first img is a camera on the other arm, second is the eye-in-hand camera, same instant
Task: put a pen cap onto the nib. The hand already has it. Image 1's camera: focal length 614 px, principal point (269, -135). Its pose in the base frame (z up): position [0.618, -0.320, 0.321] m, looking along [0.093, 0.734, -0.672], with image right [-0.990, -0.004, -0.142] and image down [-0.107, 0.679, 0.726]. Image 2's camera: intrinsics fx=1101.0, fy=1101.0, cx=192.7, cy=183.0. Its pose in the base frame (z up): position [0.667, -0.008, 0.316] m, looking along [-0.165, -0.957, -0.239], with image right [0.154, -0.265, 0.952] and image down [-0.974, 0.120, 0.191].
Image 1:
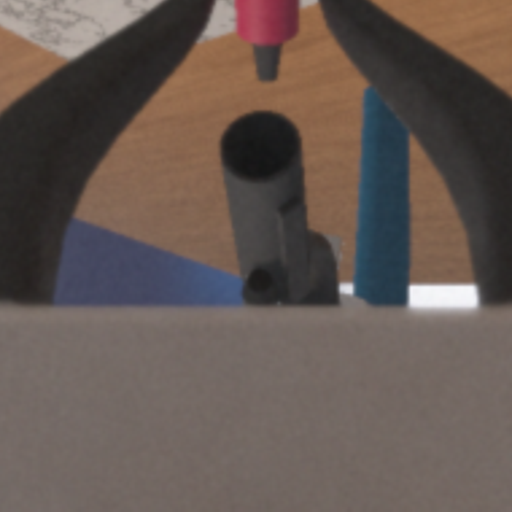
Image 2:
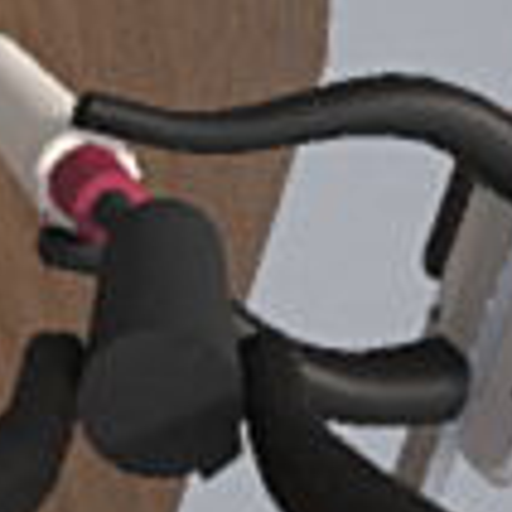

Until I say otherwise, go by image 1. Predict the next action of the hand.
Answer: Tilt the pen cap's tail end 4 deg left and 19 deg to the near side, pivoting on its leading end. Shift the pen cap 2 mm right. Then slide it straight on.

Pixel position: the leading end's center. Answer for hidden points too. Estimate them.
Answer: (260, 143)

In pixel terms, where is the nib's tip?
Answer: (267, 77)

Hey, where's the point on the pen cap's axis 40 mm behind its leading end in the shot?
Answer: (272, 243)

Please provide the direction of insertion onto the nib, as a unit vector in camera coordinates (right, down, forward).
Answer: [0.00, -0.99, -0.16]

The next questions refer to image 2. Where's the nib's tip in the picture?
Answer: (130, 229)

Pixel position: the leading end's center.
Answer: (163, 255)

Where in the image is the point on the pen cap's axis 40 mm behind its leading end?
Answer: (161, 370)

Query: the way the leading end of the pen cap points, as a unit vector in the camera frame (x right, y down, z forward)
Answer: [-0.02, -0.29, 0.96]

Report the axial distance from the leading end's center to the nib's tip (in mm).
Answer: 17 mm

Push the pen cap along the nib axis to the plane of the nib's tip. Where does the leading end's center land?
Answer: (130, 220)

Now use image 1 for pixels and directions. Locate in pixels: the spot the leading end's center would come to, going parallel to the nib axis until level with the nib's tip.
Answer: (260, 76)
